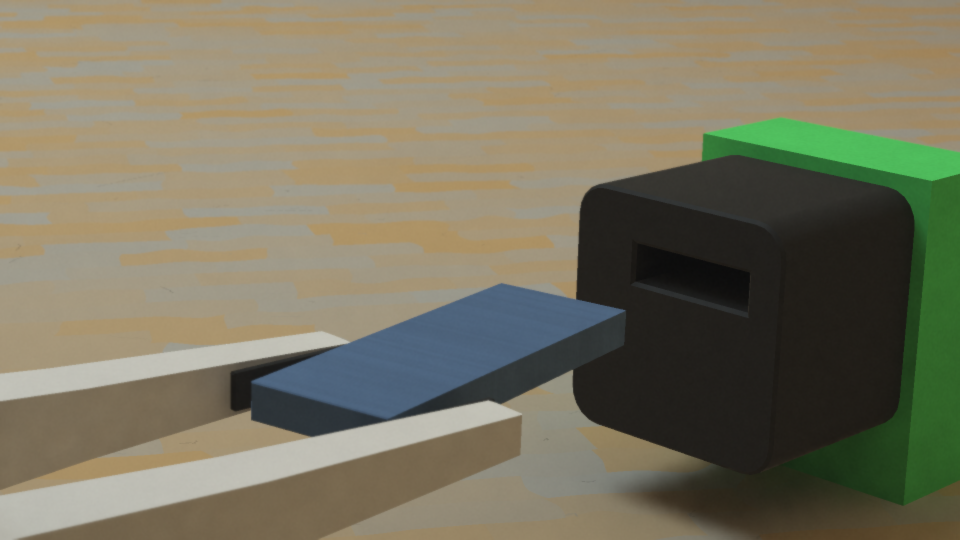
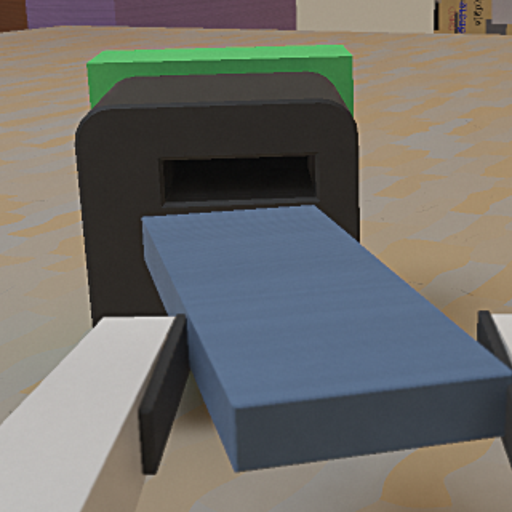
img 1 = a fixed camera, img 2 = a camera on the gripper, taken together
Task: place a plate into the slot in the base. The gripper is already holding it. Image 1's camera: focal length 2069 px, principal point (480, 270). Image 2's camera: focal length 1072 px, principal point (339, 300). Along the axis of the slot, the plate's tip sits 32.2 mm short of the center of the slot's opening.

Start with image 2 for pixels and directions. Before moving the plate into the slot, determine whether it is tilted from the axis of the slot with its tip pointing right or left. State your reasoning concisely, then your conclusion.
Tip at (230, 231)
50 mm back along its center line: (323, 351)
If it were straight, that would be at (221, 363)
The difference has a component of 102.3 px right
At about 10.35 px/mm, that's 102.3 / 10.35 = 9.9 mm
Its rear end leans asin(9.9 / 50) = 11° that way, so its tip points left
Answer: Left

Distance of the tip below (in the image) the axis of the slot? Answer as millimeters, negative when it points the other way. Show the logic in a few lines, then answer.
Tip at (230, 231), slot at (240, 179)
Gap along the axis ≈ 32.2 mm
Pushed straight in, it lands at (233, 182)
Its miss has a component of 2.9 px down in the image
Scale that way ≈ 5.84 px/mm
Offset = 2.9 / 5.84 = 0.5 mm
Answer: 0.5

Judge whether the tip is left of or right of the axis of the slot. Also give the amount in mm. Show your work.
Tip at (230, 231), slot at (240, 179)
Gap along the axis ≈ 32.2 mm
Pushed straight in, it lands at (233, 182)
Its miss has a component of 6.9 px left
Scale that way ≈ 5.96 px/mm
Offset = 6.9 / 5.96 = 1.2 mm
Answer: Left, 1.2 mm

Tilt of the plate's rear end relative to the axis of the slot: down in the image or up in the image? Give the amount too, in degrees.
Up, 1°
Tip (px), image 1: (562, 313)
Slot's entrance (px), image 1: (689, 277)
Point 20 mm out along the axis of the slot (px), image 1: (615, 298)
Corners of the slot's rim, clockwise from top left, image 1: (635, 243), (748, 273), (745, 313), (633, 282)
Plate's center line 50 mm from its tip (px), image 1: (388, 388)
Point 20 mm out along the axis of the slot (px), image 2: (239, 207)
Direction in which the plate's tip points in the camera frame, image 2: [-0.28, -0.29, 0.92]
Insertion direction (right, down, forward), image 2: [-0.08, -0.32, 0.95]
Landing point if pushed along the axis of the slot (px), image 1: (683, 279)
